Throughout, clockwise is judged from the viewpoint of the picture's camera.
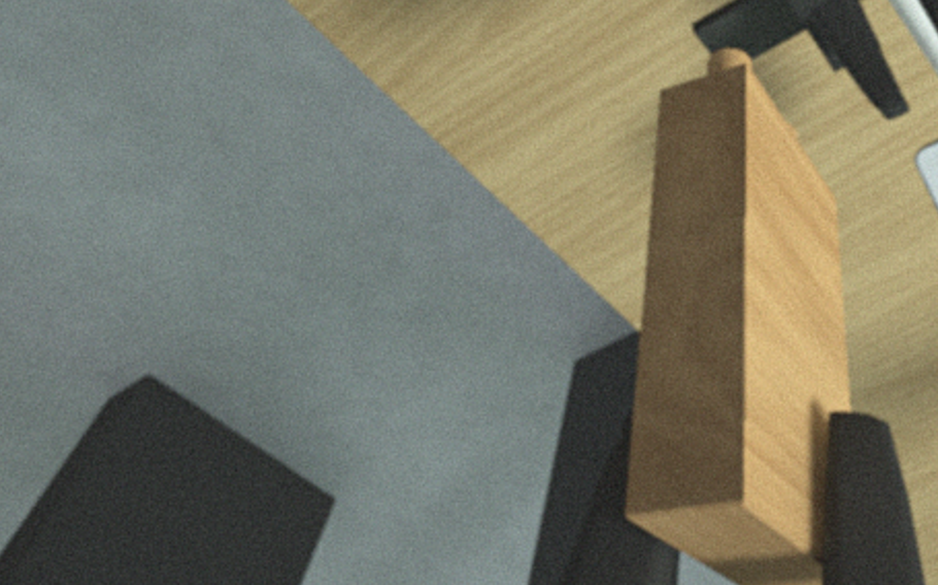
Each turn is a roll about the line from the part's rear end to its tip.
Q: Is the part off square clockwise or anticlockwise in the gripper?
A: Anticlockwise
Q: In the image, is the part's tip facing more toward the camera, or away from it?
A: Away
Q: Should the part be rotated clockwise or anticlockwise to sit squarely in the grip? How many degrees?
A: Clockwise, 22°
